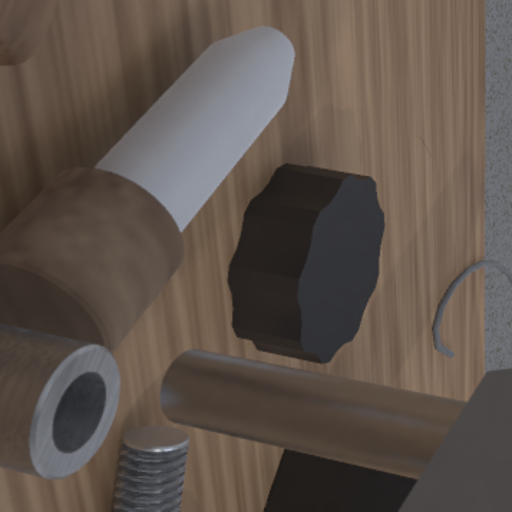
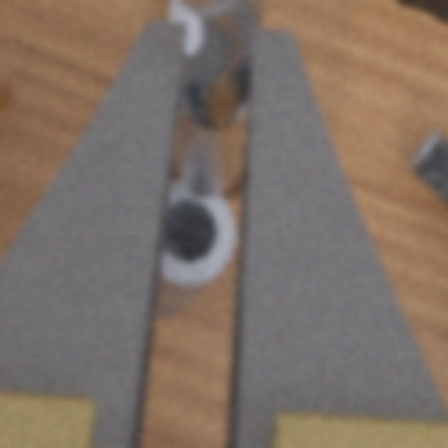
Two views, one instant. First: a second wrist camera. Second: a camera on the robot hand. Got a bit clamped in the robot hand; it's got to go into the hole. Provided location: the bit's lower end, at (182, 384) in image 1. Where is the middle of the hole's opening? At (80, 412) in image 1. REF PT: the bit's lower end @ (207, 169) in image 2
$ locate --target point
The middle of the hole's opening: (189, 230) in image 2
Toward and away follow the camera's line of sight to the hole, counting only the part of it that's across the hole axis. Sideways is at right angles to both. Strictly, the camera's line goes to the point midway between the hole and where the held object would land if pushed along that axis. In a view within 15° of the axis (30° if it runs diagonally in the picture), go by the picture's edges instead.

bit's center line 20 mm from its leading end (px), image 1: (328, 416)
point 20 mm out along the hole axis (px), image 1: (246, 451)
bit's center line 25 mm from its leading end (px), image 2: (211, 124)
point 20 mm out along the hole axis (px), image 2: (220, 189)
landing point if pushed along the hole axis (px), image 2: (194, 188)
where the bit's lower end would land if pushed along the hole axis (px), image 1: (113, 369)
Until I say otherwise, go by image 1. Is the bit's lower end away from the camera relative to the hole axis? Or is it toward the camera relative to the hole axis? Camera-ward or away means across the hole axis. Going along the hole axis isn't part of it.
away
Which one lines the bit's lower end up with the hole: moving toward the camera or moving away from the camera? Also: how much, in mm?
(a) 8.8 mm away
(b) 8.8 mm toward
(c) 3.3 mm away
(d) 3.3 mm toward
d
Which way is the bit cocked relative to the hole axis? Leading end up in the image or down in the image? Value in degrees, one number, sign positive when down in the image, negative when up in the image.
0.2
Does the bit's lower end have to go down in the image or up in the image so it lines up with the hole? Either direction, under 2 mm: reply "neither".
down
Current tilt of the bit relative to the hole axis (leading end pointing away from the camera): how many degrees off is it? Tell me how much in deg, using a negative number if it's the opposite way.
12.7
